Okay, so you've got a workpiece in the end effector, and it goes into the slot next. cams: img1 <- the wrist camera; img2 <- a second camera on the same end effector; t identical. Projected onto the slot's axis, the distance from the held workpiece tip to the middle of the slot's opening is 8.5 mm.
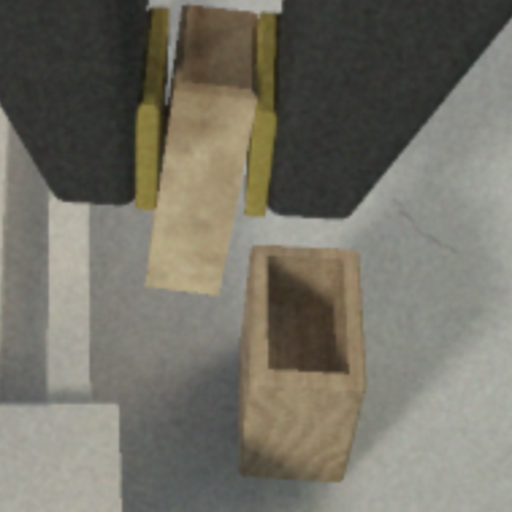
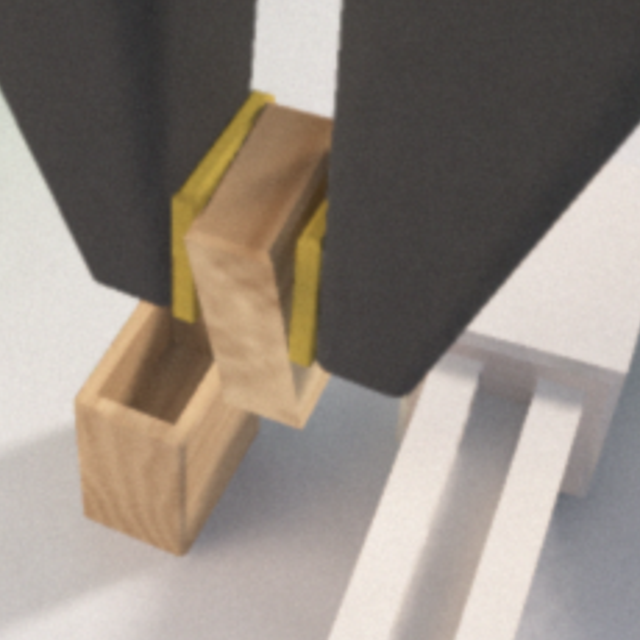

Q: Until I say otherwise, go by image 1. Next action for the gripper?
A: Swing the workpiece's rear end 4° left and 10° closer to the camera, pivoting on its tip. Shift the workpiece 13.8 mm right. Then push it straight in.

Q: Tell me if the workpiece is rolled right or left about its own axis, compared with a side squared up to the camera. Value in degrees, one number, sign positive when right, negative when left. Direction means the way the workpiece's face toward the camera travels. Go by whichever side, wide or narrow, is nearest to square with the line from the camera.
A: +4
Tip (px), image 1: (184, 248)
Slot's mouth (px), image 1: (306, 312)
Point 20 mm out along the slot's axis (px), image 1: (327, 191)
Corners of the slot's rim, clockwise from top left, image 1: (266, 255), (343, 259), (349, 374), (267, 369)
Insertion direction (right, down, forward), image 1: [0.04, 0.64, 0.77]
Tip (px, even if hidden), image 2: (299, 354)
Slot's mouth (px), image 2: (171, 353)
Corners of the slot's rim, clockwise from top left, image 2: (168, 285), (244, 312), (174, 426), (95, 395)
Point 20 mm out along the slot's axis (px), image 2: (169, 209)
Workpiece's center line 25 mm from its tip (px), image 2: (269, 182)
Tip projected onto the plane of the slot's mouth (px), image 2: (294, 411)
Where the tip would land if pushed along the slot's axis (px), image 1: (181, 296)

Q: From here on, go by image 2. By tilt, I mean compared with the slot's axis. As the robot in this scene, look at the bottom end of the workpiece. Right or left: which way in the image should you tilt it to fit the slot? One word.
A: left

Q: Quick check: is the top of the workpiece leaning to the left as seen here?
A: Yes.
